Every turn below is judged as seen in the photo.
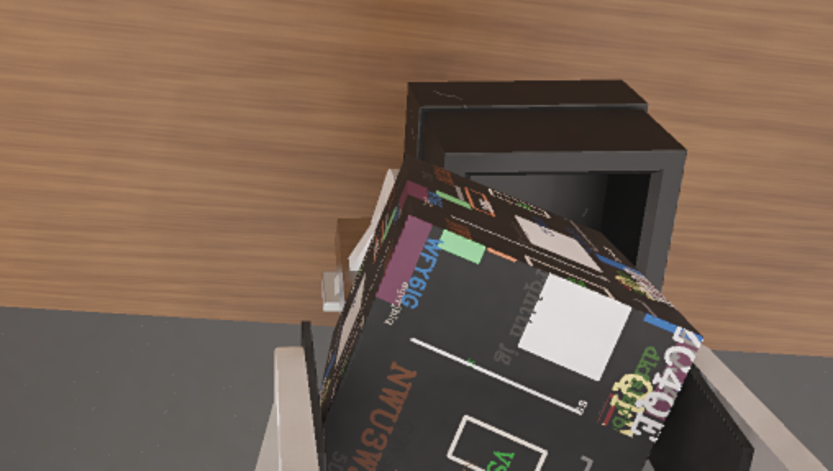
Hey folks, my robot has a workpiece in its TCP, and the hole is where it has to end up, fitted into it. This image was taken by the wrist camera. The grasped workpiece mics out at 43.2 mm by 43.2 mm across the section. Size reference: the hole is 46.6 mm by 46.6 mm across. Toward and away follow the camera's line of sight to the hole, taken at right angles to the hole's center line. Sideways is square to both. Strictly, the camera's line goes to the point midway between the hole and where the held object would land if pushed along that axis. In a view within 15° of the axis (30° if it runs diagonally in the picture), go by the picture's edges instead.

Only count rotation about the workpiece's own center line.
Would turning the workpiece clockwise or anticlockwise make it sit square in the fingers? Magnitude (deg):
21.9 deg anticlockwise
